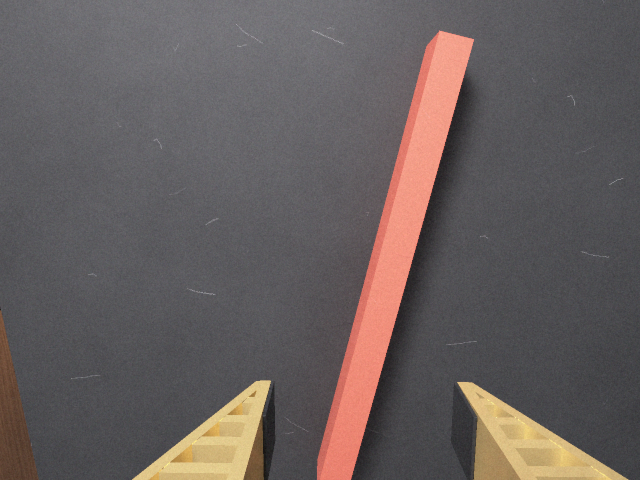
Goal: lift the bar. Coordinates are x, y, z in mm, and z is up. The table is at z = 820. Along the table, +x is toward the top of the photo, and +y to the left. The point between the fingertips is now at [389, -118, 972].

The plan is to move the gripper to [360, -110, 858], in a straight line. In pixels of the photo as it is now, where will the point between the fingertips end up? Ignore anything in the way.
[330, 347]

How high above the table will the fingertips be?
38 mm

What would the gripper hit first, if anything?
Nothing

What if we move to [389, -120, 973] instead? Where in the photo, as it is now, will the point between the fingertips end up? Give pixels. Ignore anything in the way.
[370, 412]
